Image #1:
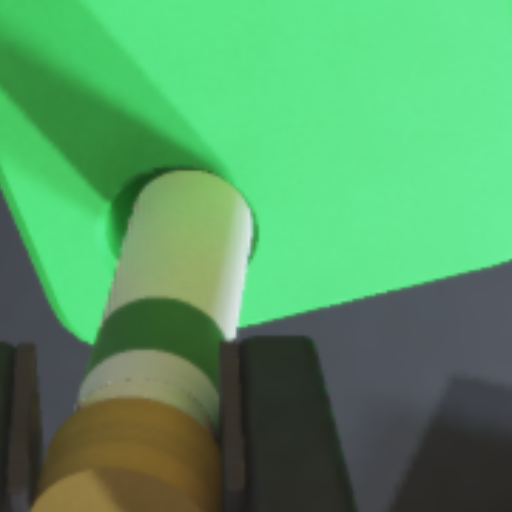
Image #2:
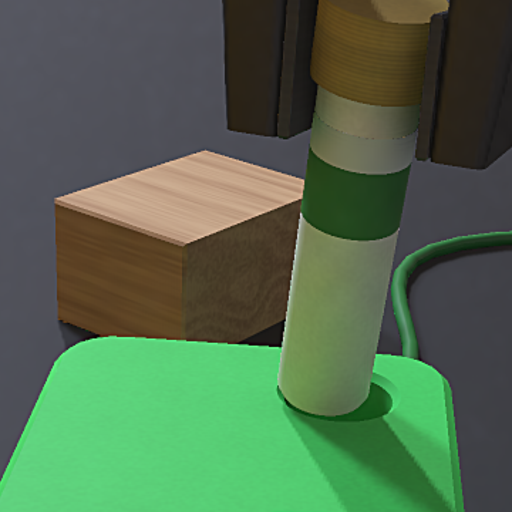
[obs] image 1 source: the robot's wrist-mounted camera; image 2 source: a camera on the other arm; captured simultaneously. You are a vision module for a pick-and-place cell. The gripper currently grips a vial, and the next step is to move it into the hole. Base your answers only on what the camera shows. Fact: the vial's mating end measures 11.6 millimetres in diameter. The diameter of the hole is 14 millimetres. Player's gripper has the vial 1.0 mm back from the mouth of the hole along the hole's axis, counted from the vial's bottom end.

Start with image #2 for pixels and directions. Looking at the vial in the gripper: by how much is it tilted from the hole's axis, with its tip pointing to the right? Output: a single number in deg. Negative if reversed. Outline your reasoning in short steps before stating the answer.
Tip at (322, 391)
30 mm back along its center line: (356, 179)
If it were straight, that would be at (337, 163)
The difference has a component of 19.8 px to the right
At about 8.63 px/mm, that's 19.8 / 8.63 = 2.3 mm
Its back end leans asin(2.3 / 30) = 4° that way, so its tip points to the left
Final answer: -4
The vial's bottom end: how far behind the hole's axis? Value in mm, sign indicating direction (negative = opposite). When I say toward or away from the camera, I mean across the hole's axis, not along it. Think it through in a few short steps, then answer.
Image #2: tip at (322, 391), hole at (338, 392)
Image #1: tip at (192, 219), hole at (177, 234)
Let g be the gap along the axis, d the offset away from image #2's camera, and s the offset to the right in image #2
s ≈ -2.1 mm
In image #2 it looks 0.0 mm out along the axis: 0.89 g + 0.45 d = 0.0
In image #1 it looks -1.4 mm out along the axis: 0.57 g + 0.79 d + 0.23 s = -1.4
Solving: g = 0.9 mm, d = -1.8 mm
Final answer: -1.8
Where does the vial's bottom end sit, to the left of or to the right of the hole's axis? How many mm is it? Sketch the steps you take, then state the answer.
Tip at (322, 391), hole at (338, 392)
Gap along the axis ≈ 1.0 mm
Pushed straight in, it lands at (322, 398)
Its miss has a component of 16.5 px to the left
Scale that way ≈ 7.85 px/mm
Offset = 16.5 / 7.85 = 2.1 mm
Final answer: left, 2.1 mm
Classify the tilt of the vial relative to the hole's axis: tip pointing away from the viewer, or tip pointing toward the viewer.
away
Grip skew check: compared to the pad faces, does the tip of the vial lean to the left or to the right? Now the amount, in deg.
left, 7 deg
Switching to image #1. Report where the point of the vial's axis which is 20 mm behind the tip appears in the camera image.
(169, 325)
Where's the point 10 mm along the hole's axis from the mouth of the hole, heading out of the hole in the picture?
(177, 295)
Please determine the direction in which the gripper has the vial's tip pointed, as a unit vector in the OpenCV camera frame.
[0.11, -0.43, 0.89]
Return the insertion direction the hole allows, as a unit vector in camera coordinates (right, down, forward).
[-0.01, -0.54, 0.84]
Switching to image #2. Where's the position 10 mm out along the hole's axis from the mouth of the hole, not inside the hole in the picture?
(344, 321)
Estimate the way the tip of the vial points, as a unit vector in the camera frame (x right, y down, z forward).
[-0.17, 0.81, 0.57]
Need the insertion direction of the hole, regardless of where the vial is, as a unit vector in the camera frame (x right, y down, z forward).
[-0.09, 0.89, 0.45]
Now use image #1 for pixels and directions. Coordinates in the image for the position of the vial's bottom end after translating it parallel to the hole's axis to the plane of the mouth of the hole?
(192, 214)
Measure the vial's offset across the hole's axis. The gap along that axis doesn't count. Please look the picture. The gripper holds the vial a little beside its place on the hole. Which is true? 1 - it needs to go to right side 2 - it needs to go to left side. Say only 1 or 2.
2
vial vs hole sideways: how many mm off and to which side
1.5 mm, right
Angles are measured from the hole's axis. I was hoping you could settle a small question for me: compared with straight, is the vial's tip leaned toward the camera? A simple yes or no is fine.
No
